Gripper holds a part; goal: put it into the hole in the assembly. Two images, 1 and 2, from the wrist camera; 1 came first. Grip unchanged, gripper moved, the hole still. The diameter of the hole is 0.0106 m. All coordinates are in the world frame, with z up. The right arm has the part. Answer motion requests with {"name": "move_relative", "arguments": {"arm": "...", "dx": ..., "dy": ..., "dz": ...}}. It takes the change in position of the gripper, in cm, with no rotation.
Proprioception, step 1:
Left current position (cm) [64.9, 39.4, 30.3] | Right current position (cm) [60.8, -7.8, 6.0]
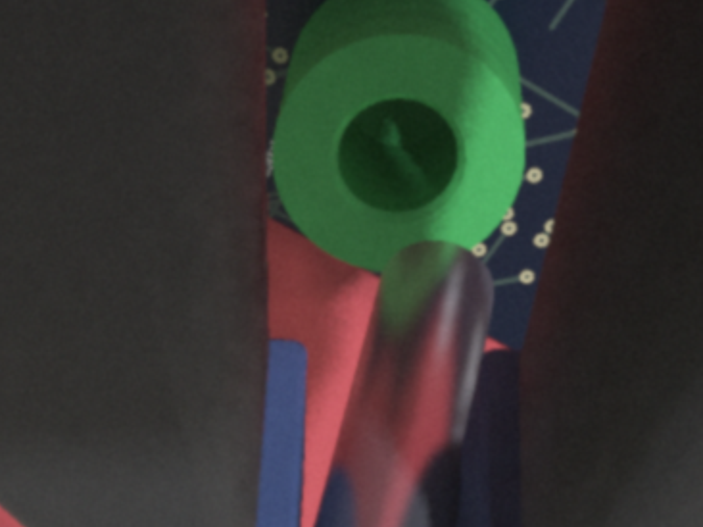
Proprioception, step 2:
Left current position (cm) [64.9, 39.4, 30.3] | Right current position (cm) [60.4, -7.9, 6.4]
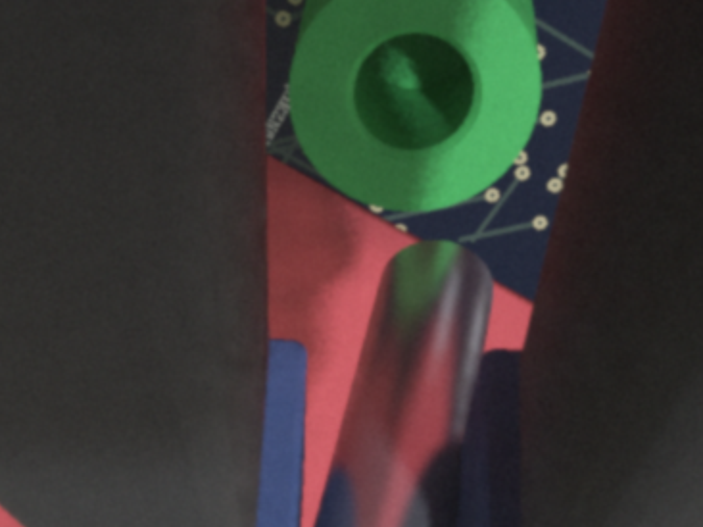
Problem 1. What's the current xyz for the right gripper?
[60.4, -7.9, 6.4]
